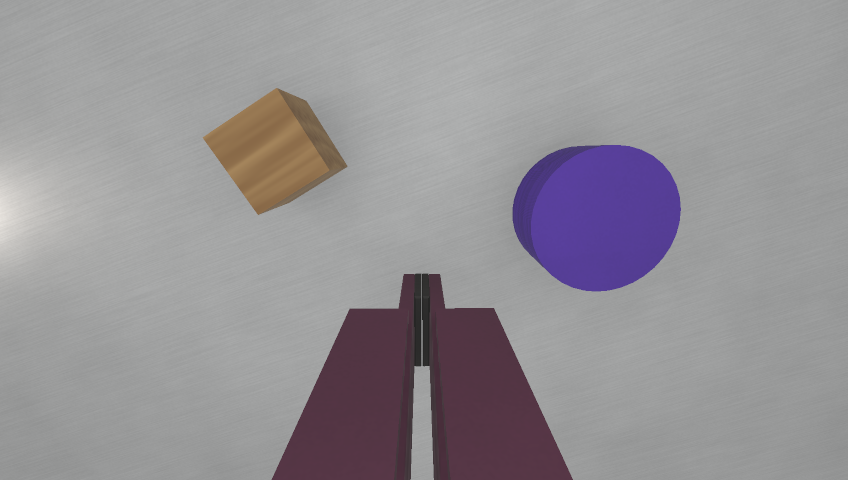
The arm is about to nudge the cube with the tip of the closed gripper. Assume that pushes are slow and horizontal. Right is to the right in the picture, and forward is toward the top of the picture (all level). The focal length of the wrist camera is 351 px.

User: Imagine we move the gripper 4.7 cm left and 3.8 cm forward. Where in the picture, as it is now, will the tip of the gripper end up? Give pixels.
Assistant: (271, 192)

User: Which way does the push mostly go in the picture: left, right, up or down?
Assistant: left

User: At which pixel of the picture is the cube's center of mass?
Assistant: (284, 153)

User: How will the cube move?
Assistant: It slides, and turns clockwise by about 30° (seen from above).

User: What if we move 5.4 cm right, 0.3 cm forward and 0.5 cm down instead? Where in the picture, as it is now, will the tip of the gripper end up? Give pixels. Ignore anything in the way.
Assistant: (575, 289)

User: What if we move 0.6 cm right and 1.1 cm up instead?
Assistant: (442, 317)

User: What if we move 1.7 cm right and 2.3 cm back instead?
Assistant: (468, 362)
